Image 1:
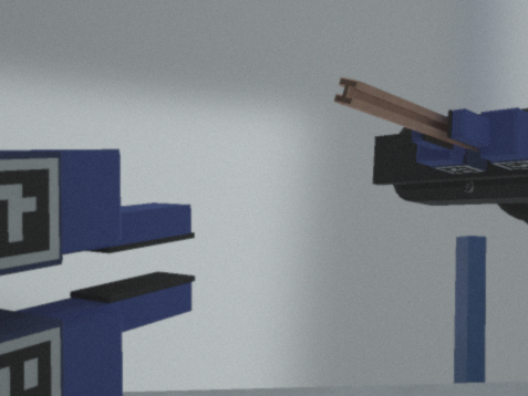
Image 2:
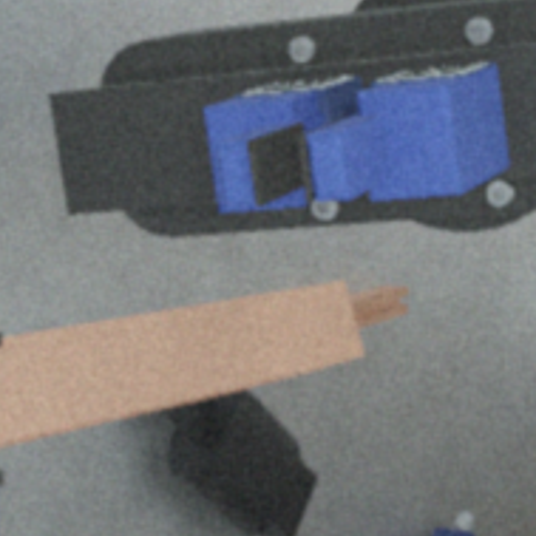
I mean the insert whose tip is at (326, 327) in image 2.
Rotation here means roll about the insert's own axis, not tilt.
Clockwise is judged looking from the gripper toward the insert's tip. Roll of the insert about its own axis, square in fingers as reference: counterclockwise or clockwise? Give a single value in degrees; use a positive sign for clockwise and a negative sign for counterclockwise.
-17

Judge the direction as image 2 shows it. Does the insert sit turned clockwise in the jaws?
No
